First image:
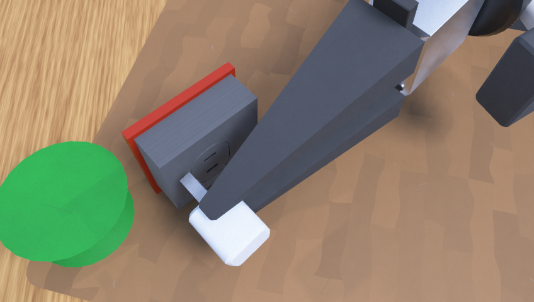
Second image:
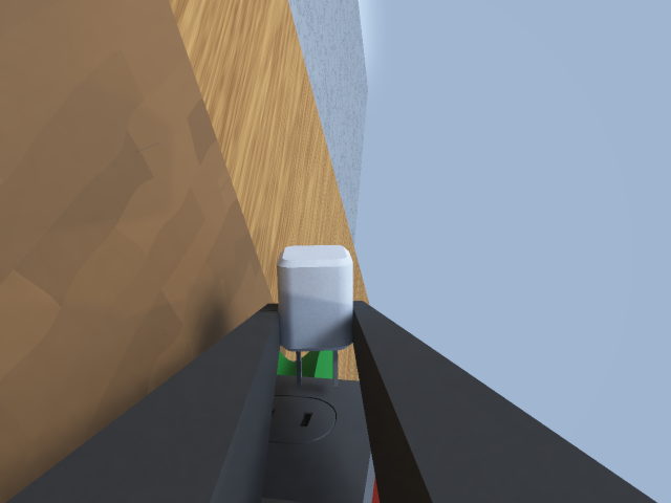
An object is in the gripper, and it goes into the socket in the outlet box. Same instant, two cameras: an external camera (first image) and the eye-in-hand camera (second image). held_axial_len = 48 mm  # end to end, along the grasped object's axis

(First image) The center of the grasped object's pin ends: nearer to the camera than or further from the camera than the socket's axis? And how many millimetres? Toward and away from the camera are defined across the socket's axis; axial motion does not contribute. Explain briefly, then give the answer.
The first image: tip at [188, 179], socket at [211, 162]
The second image: tip at [317, 384], socket at [286, 417]
Let g be the gap along the axis, d the offset away from the first image's camera, and s the offset to the right in the first image
s ≈ -14.6 mm
In the first image it looks -1.6 mm out along the axis: 0.91 g + 0.42 d + 0.02 s = -1.6
In the second image it looks 11.4 mm across the axis (right is positive): -1.0 d - 0.1 s = 11.4
Solving: g = 3.2 mm, d = -9.9 mm
Answer: 9.9 mm nearer
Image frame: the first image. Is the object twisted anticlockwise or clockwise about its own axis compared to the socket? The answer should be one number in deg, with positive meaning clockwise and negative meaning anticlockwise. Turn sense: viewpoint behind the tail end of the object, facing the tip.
-13
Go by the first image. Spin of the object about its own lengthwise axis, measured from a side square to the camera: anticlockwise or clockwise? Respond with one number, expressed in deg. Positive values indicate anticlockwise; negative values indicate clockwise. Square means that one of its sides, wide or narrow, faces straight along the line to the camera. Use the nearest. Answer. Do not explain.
3
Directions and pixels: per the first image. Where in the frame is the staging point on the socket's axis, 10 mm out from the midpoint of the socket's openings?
[223, 175]
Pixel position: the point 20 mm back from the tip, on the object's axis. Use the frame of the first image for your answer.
[213, 207]
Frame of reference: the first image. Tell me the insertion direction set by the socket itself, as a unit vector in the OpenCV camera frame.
[-0.68, -0.65, 0.35]
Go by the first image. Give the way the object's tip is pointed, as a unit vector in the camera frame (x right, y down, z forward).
[-0.68, -0.65, 0.35]
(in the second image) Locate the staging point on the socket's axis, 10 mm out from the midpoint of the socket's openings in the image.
[285, 389]
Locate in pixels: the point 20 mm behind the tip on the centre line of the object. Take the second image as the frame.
[316, 331]
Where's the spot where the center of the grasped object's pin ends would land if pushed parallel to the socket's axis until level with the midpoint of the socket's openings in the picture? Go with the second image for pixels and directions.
[317, 392]
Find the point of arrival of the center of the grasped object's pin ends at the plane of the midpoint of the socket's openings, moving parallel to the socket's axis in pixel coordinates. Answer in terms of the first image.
[185, 175]
